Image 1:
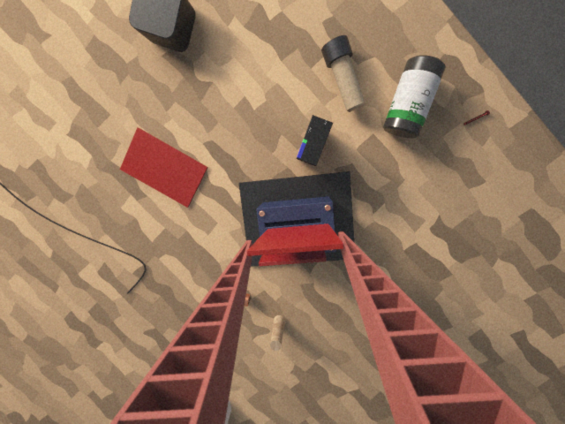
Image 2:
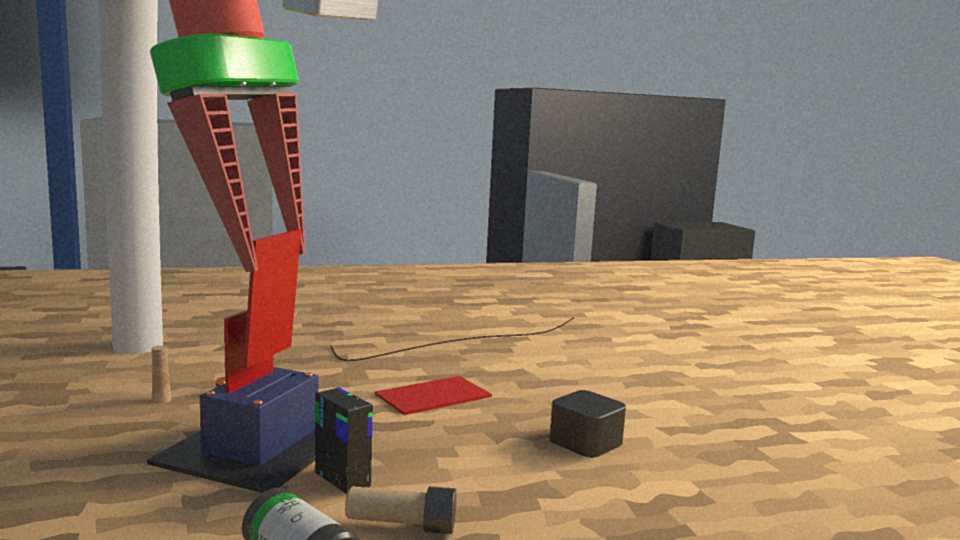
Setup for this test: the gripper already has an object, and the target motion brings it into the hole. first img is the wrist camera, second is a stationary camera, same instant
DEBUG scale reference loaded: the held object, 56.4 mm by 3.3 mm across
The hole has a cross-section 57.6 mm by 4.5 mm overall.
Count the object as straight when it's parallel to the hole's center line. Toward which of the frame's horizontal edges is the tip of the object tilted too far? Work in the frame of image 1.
Toward the bottom edge

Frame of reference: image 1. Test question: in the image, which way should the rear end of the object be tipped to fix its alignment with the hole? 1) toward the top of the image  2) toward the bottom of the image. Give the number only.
2

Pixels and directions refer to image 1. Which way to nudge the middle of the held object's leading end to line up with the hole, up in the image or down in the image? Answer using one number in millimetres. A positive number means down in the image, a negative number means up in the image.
1

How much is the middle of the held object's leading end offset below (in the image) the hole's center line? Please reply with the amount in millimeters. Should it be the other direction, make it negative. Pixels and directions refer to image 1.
-1
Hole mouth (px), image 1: [292, 223]
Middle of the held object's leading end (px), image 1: [298, 228]
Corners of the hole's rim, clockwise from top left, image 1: [264, 223], [320, 218], [321, 222], [265, 227]
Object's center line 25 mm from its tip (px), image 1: [297, 232]
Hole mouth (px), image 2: [272, 384]
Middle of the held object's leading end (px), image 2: [268, 356]
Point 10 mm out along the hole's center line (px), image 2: [272, 372]
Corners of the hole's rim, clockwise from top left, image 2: [247, 396], [291, 373], [296, 374], [252, 397]
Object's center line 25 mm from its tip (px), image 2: [270, 325]
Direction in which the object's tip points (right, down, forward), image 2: [-0.14, 0.96, 0.24]
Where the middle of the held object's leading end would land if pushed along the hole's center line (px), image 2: [268, 387]
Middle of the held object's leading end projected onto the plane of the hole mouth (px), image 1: [298, 222]

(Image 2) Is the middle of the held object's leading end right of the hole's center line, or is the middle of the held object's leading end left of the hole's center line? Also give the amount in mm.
3 mm left
